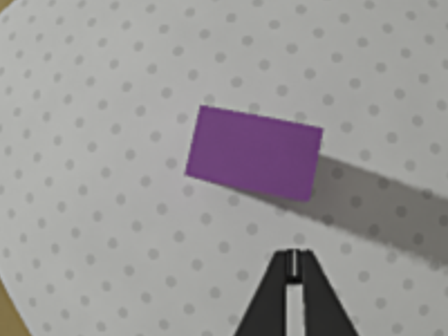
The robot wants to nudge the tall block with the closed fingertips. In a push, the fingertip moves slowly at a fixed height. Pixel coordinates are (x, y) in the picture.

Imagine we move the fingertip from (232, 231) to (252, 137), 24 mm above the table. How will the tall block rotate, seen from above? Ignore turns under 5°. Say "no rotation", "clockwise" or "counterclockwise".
clockwise
